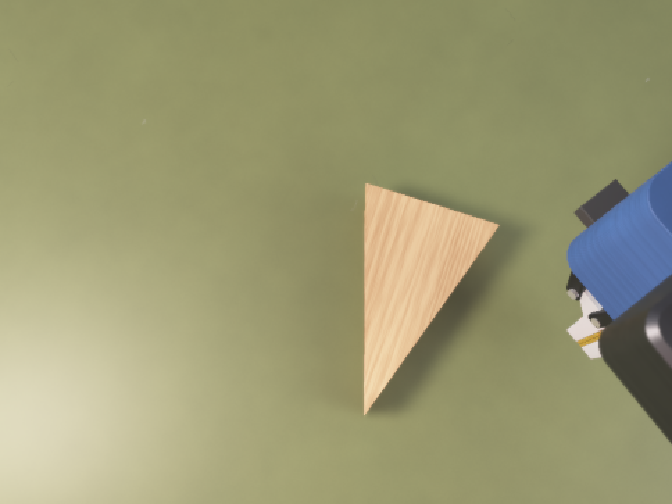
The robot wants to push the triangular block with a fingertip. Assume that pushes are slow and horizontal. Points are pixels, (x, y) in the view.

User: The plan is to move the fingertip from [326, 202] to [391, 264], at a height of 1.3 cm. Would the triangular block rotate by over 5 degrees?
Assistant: Yes.
